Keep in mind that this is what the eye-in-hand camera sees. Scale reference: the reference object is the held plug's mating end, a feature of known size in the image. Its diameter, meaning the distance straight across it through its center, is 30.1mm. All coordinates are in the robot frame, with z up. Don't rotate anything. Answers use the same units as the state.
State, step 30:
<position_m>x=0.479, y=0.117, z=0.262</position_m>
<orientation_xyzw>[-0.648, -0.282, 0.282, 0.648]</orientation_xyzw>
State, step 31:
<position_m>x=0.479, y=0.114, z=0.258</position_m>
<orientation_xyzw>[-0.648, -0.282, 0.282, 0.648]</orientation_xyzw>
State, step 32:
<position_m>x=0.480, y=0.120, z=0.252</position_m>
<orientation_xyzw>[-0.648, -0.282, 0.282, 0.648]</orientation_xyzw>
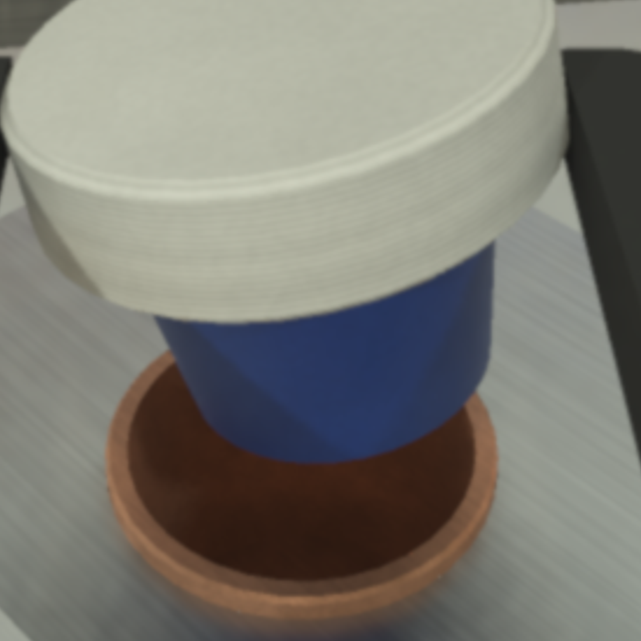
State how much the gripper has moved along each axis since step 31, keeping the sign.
x=0.001, y=0.006, z=-0.006
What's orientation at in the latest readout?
[-0.648, -0.282, 0.282, 0.648]
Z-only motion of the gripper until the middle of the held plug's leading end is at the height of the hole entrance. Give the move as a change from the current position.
x=0.000, y=0.000, z=-0.009
